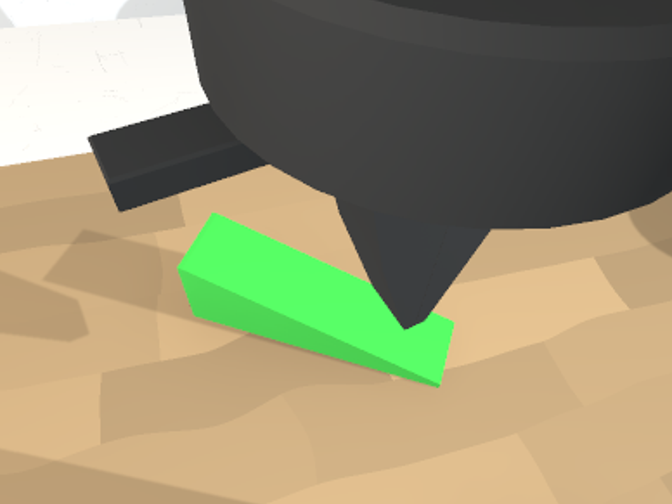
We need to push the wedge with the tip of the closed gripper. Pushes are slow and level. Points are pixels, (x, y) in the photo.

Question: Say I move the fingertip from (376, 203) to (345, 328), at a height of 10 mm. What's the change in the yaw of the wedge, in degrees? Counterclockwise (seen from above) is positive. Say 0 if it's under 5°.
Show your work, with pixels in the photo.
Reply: In the photo, it goes mostly down.
The center of mass is at (290, 296).
The push's line passes right of the center of mass.
Pushing down, right of the center of mass, turns it clockwise.
Answer: -32
